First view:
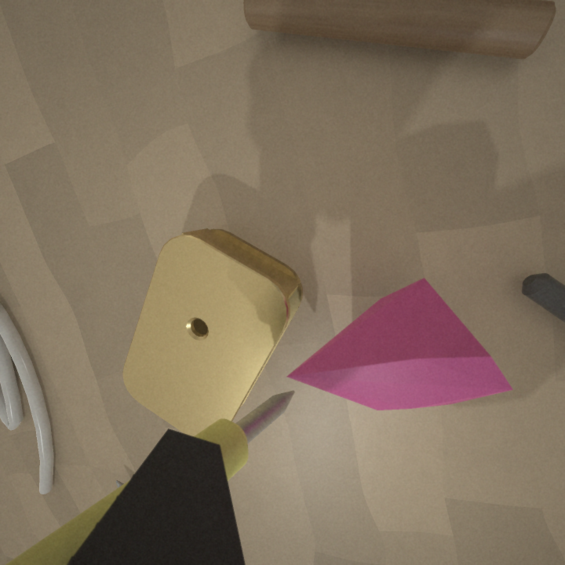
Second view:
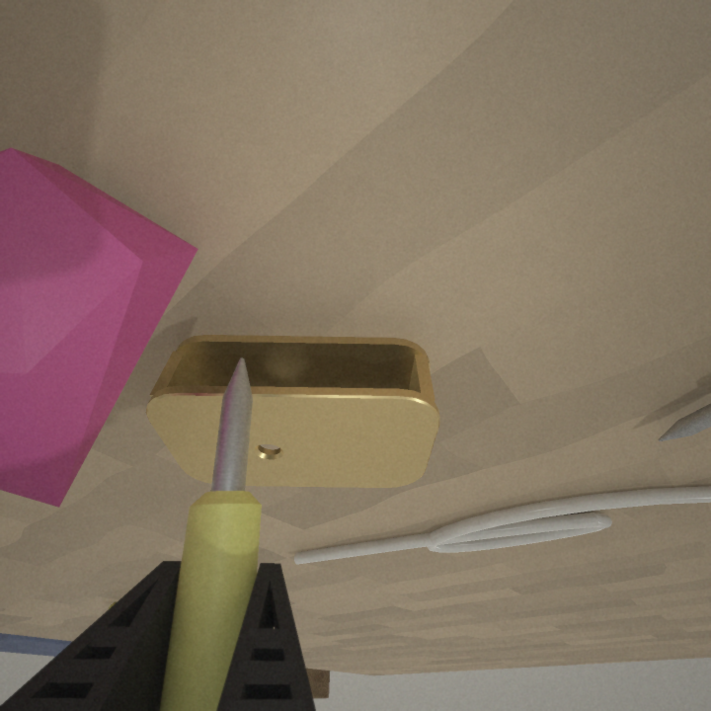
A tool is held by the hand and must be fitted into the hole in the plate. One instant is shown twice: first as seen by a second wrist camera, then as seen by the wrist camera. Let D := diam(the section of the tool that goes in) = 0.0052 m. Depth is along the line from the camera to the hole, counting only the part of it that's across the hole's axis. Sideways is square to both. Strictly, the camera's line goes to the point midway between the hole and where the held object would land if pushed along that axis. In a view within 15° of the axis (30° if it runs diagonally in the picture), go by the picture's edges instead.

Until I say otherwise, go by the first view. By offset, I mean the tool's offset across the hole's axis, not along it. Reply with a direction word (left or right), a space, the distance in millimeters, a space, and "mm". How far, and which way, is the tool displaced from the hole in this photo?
right 34.3 mm
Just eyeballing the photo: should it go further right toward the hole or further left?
It should go further left.
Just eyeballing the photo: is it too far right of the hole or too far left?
It's too far right.
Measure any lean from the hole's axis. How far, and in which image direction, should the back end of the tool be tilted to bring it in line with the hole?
19° to the right
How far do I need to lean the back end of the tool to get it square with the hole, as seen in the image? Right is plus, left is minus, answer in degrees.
19°
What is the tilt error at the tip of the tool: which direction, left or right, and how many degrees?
Right, 19°
